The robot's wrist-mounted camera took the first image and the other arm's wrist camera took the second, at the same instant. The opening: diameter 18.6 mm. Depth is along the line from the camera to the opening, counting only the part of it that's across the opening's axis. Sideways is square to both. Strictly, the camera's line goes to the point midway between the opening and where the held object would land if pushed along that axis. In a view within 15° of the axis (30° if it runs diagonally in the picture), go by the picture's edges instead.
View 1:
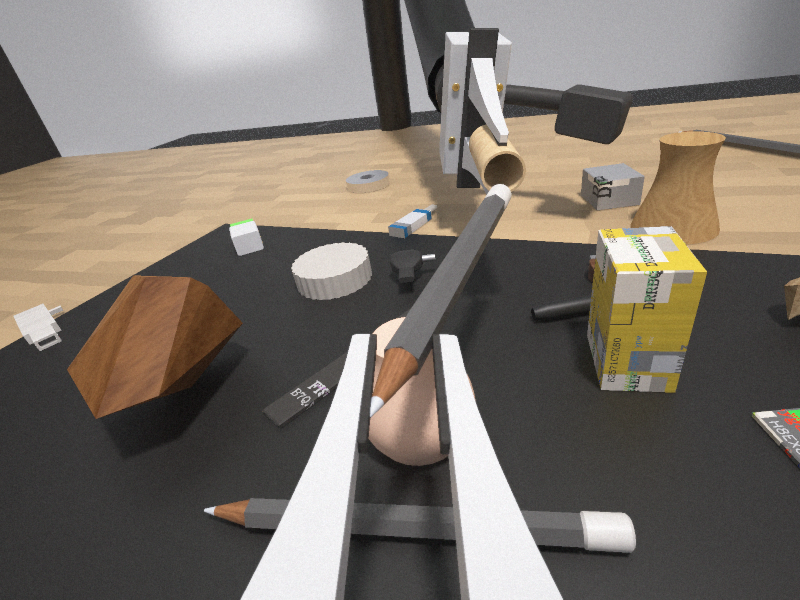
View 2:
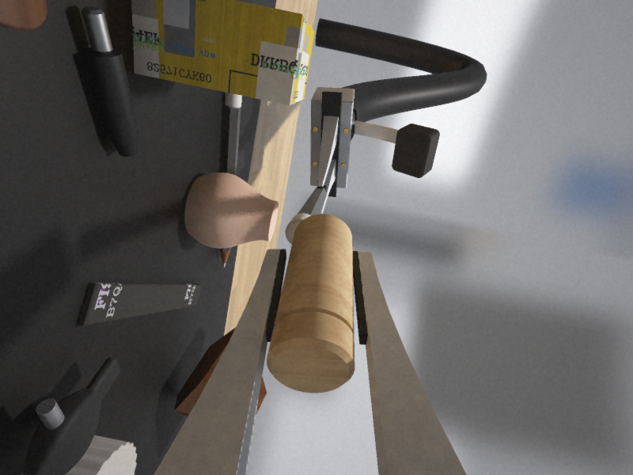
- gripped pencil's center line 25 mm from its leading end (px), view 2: (305, 220)
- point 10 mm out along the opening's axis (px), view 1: (507, 180)
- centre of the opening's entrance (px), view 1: (503, 173)
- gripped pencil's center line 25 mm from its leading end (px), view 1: (489, 213)
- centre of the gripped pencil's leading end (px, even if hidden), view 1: (500, 194)

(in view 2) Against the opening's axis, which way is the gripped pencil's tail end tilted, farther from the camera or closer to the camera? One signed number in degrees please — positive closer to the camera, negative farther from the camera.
-21

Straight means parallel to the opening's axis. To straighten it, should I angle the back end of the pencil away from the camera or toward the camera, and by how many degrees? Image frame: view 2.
Toward the camera, 21 degrees
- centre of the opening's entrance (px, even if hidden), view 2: (323, 238)
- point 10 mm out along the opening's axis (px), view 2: (324, 223)

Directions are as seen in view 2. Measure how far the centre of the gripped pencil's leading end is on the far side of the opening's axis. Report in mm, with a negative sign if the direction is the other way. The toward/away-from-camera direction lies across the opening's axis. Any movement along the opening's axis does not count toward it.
2

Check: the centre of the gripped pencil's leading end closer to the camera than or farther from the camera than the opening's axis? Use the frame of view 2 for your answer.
farther
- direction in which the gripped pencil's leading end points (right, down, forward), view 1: [0.37, -0.52, 0.77]
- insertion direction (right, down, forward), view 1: [0.01, -0.57, 0.82]
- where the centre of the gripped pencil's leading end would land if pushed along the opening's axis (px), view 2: (298, 239)
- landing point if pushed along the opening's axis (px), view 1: (499, 191)
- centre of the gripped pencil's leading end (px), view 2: (299, 233)
